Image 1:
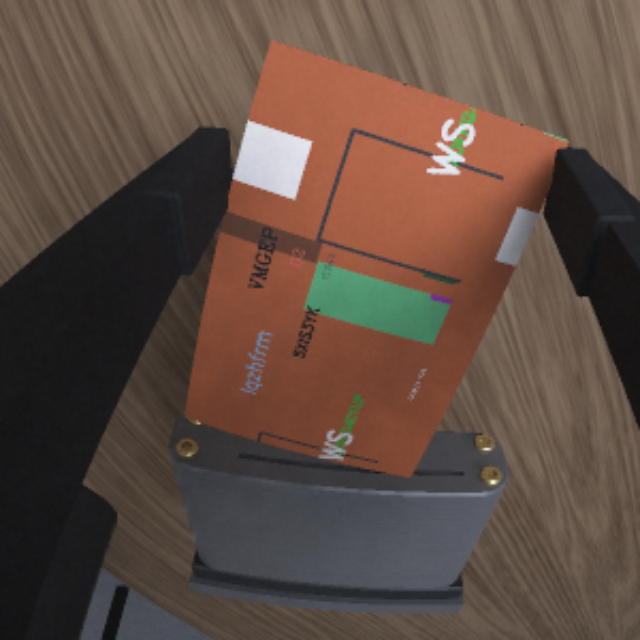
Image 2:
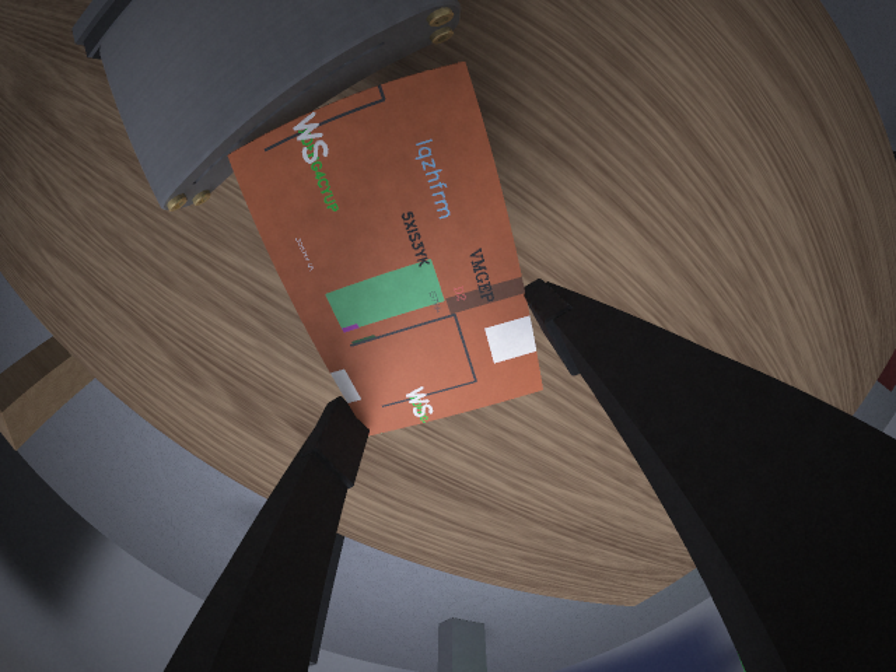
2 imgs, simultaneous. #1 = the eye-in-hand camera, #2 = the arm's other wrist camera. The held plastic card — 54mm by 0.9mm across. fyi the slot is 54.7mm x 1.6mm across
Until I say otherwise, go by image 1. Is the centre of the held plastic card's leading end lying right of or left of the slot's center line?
left

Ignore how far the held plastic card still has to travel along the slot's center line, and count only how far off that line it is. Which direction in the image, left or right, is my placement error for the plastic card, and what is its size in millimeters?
Left, 12.9 mm

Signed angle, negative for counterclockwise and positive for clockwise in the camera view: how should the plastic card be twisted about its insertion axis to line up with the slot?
-2°

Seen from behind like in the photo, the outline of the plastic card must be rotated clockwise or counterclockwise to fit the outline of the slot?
counterclockwise

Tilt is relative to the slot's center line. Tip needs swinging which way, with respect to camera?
Away from the camera.

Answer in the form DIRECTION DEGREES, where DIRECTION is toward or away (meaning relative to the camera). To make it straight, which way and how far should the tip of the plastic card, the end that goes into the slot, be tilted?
away 6

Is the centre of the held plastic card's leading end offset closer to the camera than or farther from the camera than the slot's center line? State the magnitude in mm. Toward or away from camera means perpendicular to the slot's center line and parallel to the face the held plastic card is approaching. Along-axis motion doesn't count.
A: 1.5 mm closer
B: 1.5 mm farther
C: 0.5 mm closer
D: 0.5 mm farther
A

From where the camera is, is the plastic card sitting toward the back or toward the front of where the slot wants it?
front

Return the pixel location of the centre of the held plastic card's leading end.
(297, 451)

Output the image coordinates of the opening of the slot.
(351, 468)

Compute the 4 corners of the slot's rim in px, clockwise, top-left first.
(242, 453), (460, 470), (461, 475), (241, 458)

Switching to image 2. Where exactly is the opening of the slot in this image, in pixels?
(275, 112)

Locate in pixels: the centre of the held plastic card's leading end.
(336, 101)

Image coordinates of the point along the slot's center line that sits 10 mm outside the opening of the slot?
(294, 147)

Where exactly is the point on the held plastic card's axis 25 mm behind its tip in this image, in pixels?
(374, 208)

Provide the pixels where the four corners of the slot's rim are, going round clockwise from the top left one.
(194, 182), (380, 43), (381, 45), (197, 181)

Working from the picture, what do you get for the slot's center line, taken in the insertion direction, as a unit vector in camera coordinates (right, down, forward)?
[-0.46, -0.80, -0.39]

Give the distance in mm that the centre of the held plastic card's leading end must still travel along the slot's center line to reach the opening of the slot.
7.0 mm

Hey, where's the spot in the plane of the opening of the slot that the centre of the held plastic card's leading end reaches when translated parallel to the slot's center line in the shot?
(321, 76)

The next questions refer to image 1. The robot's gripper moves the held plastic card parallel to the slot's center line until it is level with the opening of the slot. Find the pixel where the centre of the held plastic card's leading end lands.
(297, 468)

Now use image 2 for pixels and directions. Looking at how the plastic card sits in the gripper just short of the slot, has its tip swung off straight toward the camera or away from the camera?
Its tip has swung 9° toward the camera.

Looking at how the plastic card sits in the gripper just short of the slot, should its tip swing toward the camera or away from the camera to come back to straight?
Its tip should swing 9° away from the camera.
